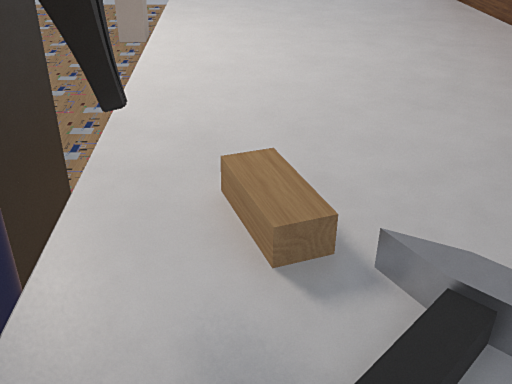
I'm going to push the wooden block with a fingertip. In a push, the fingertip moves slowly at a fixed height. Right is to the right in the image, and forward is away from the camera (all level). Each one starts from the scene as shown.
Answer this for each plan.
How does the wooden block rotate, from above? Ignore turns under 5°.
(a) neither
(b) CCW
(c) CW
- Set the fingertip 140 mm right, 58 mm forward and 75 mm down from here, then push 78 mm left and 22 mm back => b
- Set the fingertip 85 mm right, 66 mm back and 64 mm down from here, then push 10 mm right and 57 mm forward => b
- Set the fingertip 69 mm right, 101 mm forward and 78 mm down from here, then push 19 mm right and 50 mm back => a
